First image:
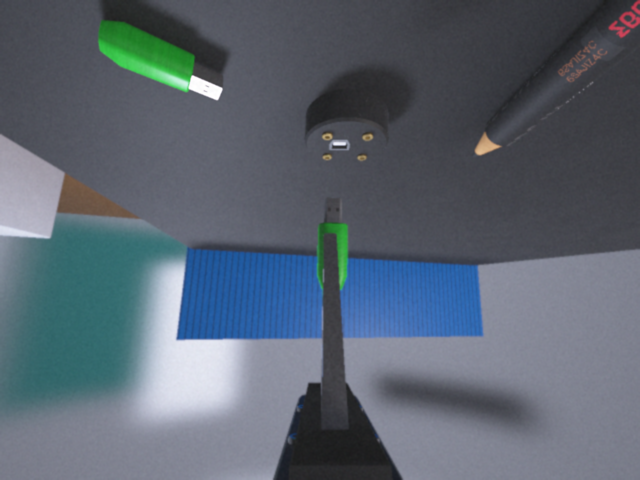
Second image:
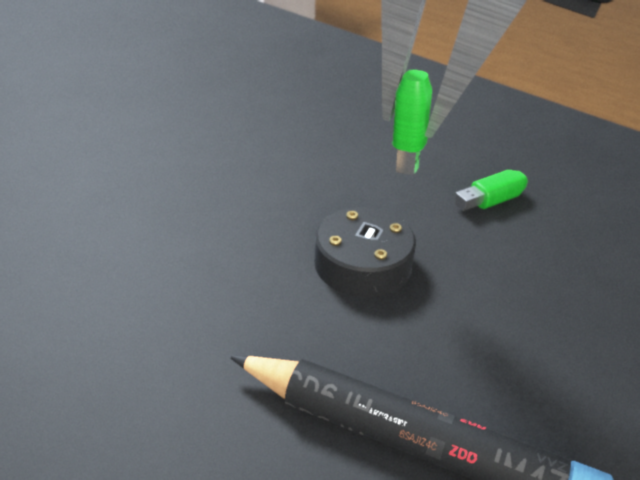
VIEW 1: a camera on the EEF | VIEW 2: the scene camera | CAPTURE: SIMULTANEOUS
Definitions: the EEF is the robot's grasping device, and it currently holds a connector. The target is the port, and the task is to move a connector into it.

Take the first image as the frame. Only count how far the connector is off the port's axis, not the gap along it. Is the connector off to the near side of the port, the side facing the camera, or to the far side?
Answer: near

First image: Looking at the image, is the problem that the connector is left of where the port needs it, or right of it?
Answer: It's left of it.

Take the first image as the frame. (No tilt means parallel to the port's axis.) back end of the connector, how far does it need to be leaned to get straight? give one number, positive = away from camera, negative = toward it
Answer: -3°
